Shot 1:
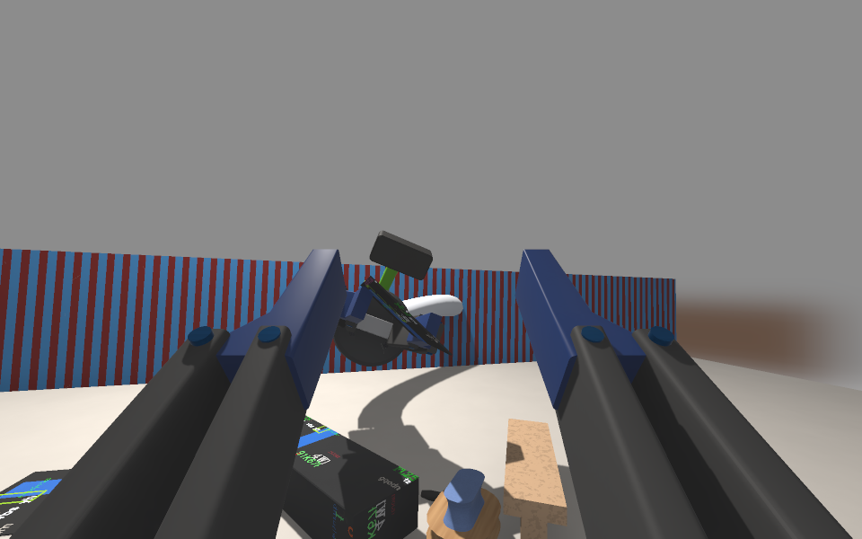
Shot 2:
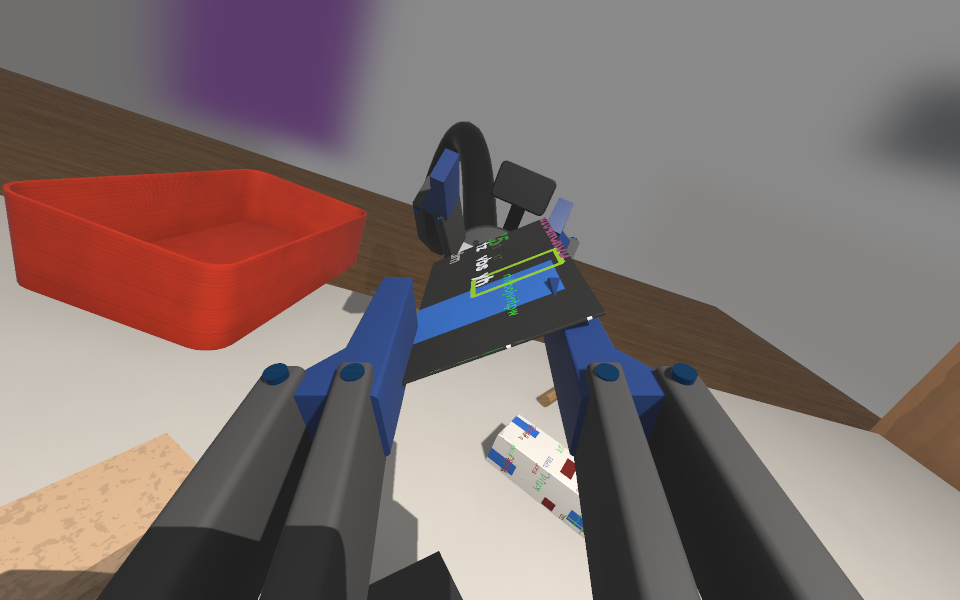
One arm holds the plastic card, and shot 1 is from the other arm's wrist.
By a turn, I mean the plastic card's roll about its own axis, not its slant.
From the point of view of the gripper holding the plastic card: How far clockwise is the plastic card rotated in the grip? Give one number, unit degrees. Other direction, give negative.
-22.8
